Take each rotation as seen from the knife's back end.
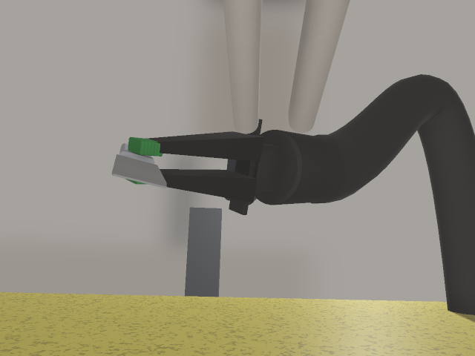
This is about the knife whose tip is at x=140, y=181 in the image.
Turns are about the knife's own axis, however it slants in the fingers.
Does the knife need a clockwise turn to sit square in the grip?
Yes
